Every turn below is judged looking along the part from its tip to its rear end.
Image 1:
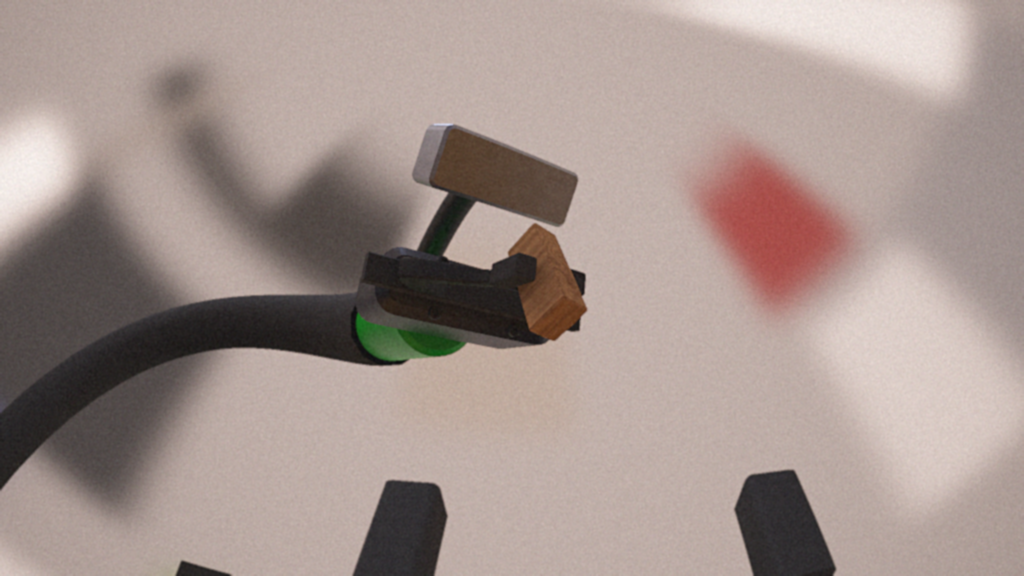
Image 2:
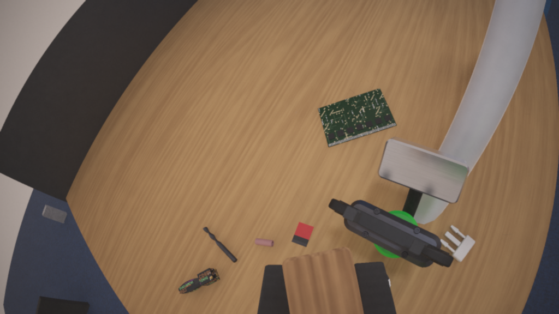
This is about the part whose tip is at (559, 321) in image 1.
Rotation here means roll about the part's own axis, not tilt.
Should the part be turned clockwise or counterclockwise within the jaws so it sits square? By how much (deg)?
counterclockwise, 10°
